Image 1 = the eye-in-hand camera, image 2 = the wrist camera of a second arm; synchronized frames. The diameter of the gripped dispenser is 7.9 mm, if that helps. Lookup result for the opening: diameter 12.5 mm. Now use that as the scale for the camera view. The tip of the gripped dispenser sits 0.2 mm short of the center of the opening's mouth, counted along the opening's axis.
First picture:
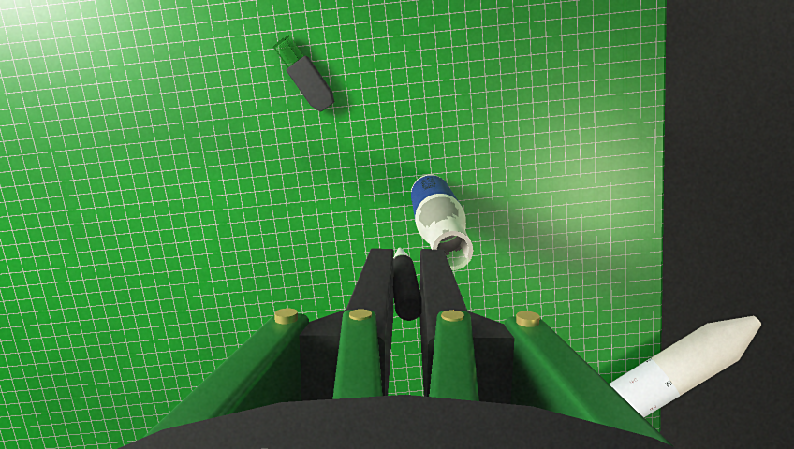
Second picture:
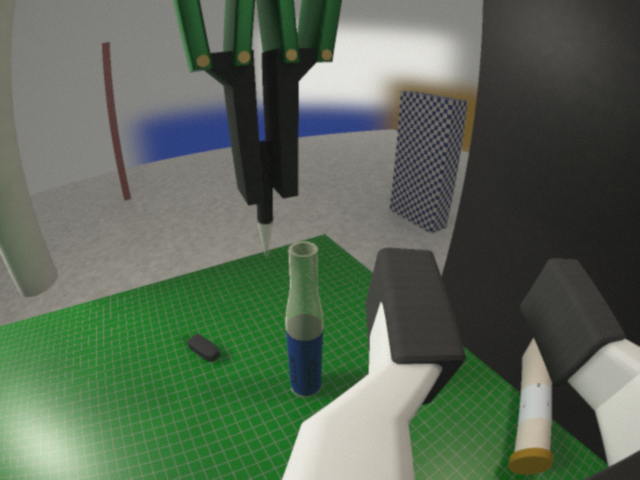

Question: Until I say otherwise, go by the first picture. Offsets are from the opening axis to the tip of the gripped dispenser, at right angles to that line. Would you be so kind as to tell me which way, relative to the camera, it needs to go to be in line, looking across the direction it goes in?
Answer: Away from the camera

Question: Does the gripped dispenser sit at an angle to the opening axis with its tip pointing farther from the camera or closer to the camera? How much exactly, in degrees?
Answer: closer, 1 degree

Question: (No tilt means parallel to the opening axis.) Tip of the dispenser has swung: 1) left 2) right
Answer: 1

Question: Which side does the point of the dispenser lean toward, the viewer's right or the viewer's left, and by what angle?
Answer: The viewer's left, 2°

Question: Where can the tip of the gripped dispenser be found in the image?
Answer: (399, 249)

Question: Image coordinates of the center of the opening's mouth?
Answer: (452, 250)

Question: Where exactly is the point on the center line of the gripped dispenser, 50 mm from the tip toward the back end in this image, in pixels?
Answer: (407, 295)

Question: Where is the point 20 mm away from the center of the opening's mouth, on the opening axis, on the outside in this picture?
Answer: (458, 266)

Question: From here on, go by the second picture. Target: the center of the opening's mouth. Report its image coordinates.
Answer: (303, 248)

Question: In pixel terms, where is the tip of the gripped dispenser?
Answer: (266, 256)

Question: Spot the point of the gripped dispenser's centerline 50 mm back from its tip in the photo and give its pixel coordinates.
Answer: (263, 164)

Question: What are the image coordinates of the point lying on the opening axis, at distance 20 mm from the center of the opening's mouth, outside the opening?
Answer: (302, 216)

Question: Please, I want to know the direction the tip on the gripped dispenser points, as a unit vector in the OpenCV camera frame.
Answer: [-0.04, 0.88, 0.48]

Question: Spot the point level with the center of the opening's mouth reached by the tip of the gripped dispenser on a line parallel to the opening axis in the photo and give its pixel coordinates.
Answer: (266, 256)

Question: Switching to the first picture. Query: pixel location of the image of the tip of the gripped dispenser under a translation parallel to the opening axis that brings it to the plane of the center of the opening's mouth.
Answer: (399, 249)
